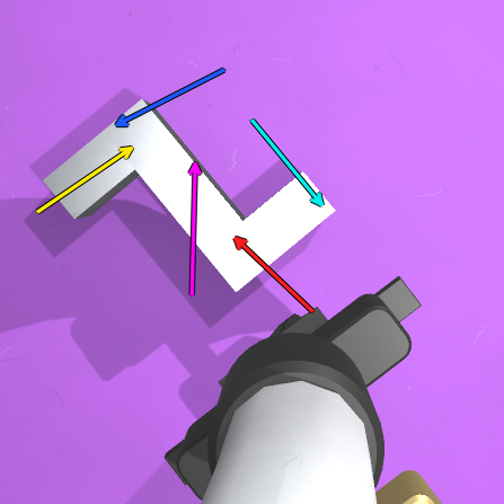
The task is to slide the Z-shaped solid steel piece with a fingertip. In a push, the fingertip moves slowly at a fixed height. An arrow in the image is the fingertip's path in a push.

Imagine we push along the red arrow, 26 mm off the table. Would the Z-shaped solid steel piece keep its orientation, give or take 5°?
Yes.
